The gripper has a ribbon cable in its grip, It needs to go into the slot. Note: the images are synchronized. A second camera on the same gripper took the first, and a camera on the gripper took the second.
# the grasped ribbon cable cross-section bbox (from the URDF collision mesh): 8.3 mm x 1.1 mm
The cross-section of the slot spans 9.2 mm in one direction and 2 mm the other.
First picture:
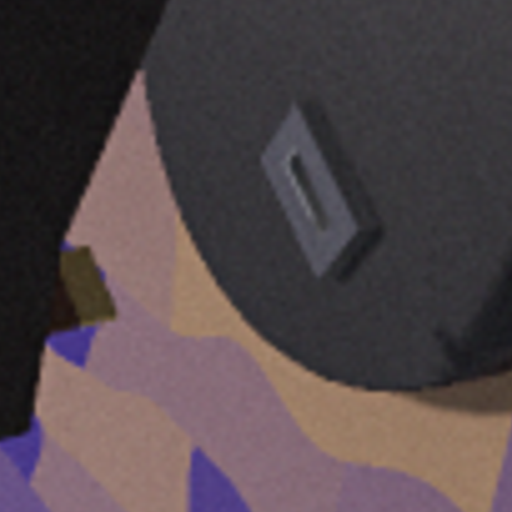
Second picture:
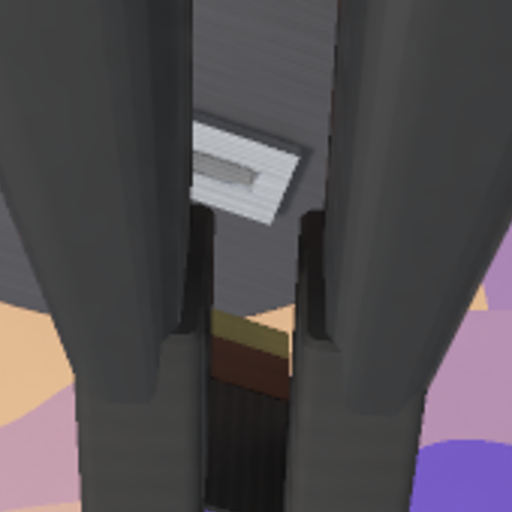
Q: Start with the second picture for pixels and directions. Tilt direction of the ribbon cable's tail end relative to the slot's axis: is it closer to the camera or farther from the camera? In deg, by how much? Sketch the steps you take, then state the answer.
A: If it were straight, the ribbon cable would be seen about 34° from end-on
It's seen about 36° from end-on
Its tail end leans 36 - 34 = 2° farther from the camera, so its tip points closer to the camera
So: Farther, 2°

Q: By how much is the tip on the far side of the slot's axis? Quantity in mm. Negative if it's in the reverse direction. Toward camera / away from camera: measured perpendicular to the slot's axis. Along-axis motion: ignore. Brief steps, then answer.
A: The second picture: tip at (244, 323), slot at (211, 166)
The first picture: tip at (102, 282), slot at (306, 192)
Let g be the gap along the axis, d the offset away from the second picture's camera, and s the offset to the right in the second picture
s ≈ 5.6 mm
In the second picture it looks 13.5 mm out along the axis: 0.48 g + 0.88 d - 0.03 s = 13.5
In the first picture it looks 19.4 mm out along the axis: 0.84 g + 0.4 d - 0.38 s = 19.4
Solving: g = 24.6 mm, d = 2.1 mm
So: +2.1

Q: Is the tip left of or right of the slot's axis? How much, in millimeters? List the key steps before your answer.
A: Tip at (244, 323), slot at (211, 166)
Gap along the axis ≈ 24.9 mm
Pushed straight in, it lands at (262, 190)
Its miss has a component of 54.1 px right
Scale that way ≈ 9.72 px/mm
Offset = 54.1 / 9.72 = 5.6 mm
So: Right, 5.6 mm

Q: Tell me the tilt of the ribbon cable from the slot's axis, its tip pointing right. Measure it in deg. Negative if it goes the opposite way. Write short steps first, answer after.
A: Tip at (244, 323)
20 mm back along its center line: (237, 467)
If it were straight, that would be at (226, 462)
The difference has a component of 11.7 px right
At about 12.42 px/mm, that's 11.7 / 12.42 = 0.9 mm
Its tail end leans asin(0.9 / 20) = 3° that way, so its tip points left
So: -3
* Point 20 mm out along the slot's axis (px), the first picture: (130, 222)
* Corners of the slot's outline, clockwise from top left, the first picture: (293, 150), (328, 222), (319, 234), (285, 163)
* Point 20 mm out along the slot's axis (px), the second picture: (191, 268)
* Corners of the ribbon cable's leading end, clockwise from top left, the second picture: (203, 305), (289, 333), (285, 341), (199, 314)
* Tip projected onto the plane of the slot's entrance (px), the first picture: (325, 242)
